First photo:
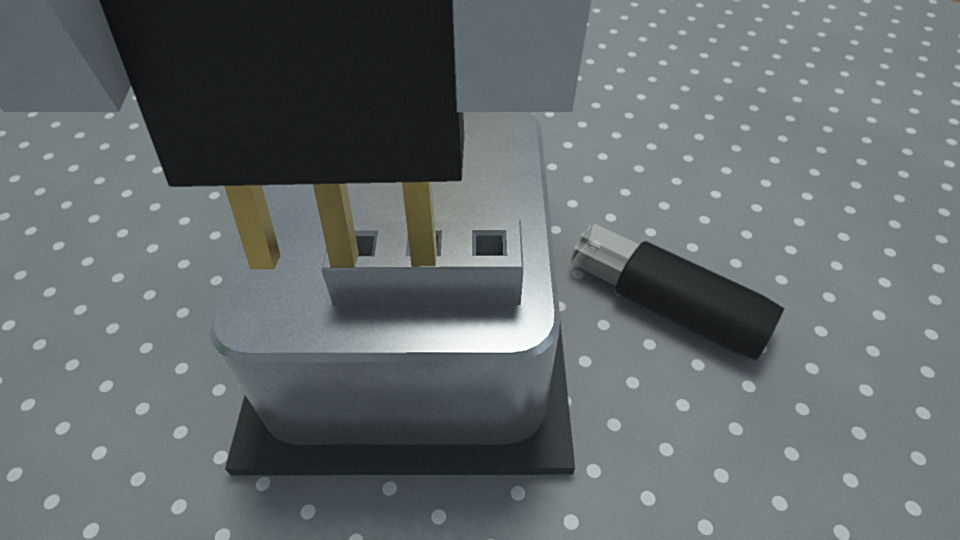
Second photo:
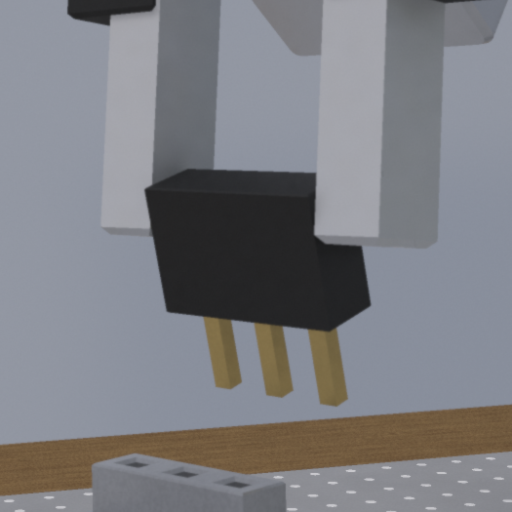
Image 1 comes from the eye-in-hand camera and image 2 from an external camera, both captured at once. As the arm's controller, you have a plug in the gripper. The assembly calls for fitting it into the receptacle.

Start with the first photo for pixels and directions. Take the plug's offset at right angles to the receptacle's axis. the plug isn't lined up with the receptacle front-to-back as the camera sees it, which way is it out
forward, toward the camera

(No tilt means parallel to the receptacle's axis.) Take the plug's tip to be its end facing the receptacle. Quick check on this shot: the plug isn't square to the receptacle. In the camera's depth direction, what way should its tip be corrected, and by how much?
Away from the camera, 14.1°

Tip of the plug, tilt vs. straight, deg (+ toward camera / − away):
14.1°

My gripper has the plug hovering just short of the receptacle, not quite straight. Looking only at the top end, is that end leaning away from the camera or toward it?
Away from the camera.

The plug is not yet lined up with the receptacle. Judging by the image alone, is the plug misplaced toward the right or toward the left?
Toward the left

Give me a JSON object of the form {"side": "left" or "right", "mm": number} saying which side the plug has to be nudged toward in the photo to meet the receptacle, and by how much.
{"side": "right", "mm": 13.3}
